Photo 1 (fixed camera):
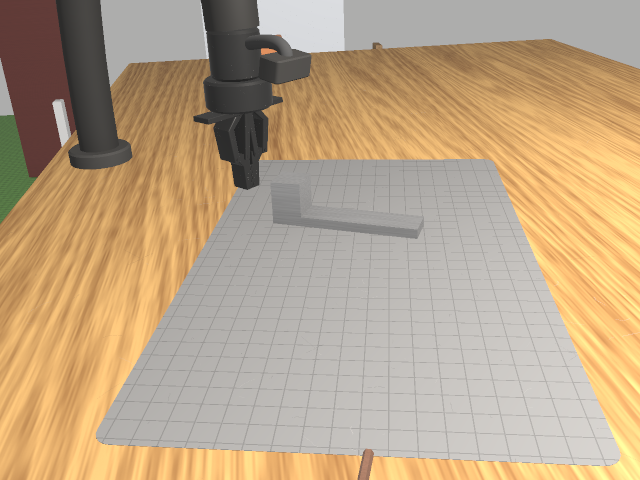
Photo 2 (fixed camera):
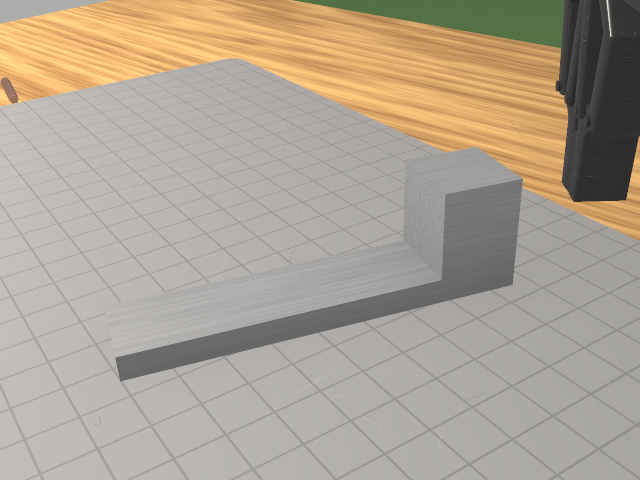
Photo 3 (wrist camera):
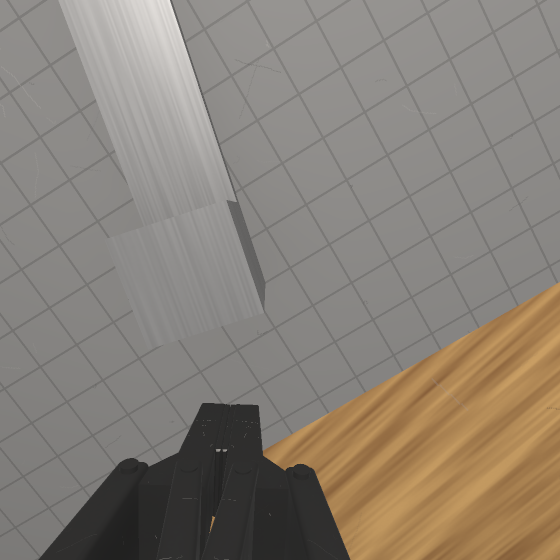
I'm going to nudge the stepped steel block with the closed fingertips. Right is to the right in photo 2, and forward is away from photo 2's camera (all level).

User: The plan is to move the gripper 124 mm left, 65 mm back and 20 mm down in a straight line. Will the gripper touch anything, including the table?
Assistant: Yes.
